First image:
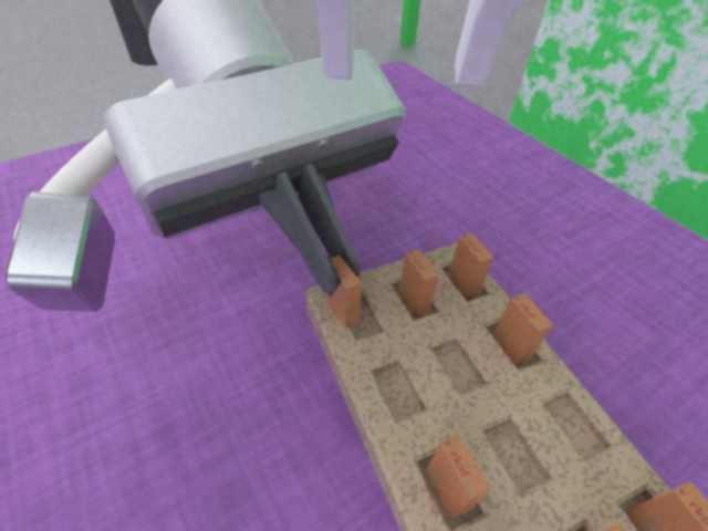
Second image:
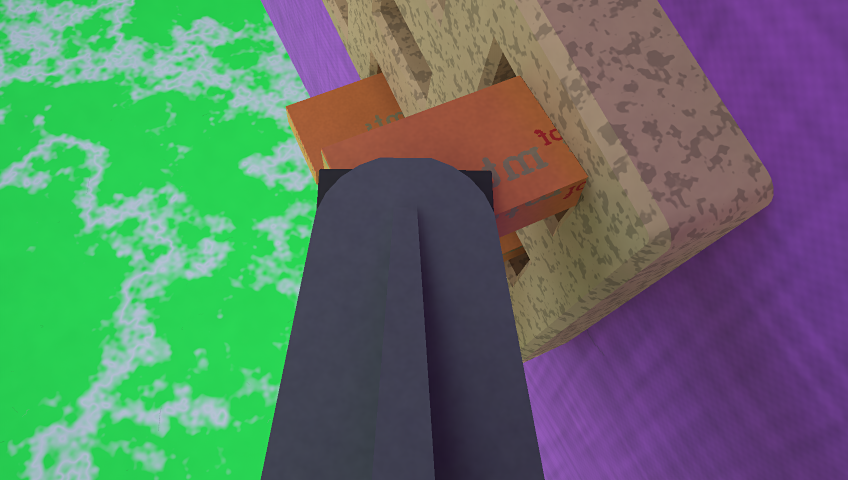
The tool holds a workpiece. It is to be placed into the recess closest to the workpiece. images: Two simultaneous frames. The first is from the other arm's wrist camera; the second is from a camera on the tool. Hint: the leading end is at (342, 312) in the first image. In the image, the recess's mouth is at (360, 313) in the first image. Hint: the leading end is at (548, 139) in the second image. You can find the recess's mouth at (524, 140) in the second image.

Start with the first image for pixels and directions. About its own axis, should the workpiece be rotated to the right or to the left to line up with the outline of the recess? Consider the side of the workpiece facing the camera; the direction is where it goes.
Left
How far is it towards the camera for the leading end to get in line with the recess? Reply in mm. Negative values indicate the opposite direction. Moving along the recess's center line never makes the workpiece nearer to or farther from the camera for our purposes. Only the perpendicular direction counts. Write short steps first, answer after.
The first image: leading end at (342, 312), recess at (360, 313)
The second image: leading end at (548, 139), recess at (524, 140)
Let g be the gap along the axis, d the offset away from the first image's camera, and s the offset to the right in the first image
s ≈ -9.4 mm
In the first image it looks 0.2 mm out along the axis: 0.58 g + 0.81 d + 0.03 s = 0.2
In the second image it looks -3.5 mm out along the axis: 0.92 g + 0.03 d + 0.39 s = -3.5
Solving: g = 0.2 mm, d = 0.5 mm
Answer: 0.5
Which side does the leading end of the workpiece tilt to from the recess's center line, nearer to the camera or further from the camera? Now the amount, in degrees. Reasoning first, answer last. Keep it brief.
If it were straight, the workpiece would be seen about 36° from end-on
It's seen about 36° from end-on
Its back end leans 36 - 36 = 0°
Answer: 0°
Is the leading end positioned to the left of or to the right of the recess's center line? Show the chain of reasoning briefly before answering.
Leading end at (342, 312), recess at (360, 313)
Gap along the axis ≈ 0.2 mm
Pushed straight in, it lands at (342, 312)
Its miss has a component of 17.8 px to the left
Scale that way ≈ 1.9 px/mm
Offset = 17.8 / 1.9 = 9.4 mm
Answer: Left
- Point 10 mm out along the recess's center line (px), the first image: (360, 302)
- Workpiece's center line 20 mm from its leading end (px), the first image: (342, 288)
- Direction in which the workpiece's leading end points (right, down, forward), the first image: [-0.03, 0.67, 0.74]
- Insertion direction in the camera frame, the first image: [-0.03, 0.67, 0.74]
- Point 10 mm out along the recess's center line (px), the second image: (470, 161)
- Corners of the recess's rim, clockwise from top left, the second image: (496, 49), (576, 192), (550, 225), (480, 96)
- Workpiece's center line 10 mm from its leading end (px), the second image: (490, 162)
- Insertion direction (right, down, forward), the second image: [0.90, -0.37, 0.22]
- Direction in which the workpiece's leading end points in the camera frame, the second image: [0.90, -0.37, 0.22]
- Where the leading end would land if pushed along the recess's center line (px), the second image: (549, 139)
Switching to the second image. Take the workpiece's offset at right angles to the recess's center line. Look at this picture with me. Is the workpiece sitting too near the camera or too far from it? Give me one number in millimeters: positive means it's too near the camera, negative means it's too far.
+9.3 mm
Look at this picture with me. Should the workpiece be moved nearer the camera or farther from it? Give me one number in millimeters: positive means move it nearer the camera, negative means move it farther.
-9.3 mm
